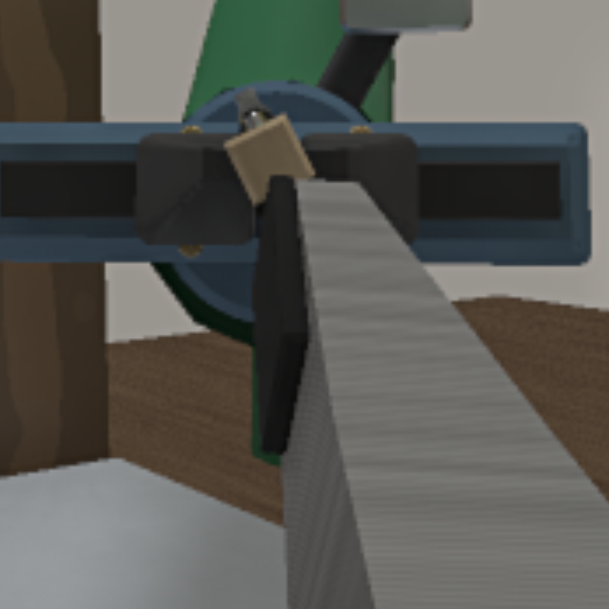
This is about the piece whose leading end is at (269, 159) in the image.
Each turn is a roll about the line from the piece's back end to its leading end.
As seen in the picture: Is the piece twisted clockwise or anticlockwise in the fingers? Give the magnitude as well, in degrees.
Anticlockwise, 26.3 degrees
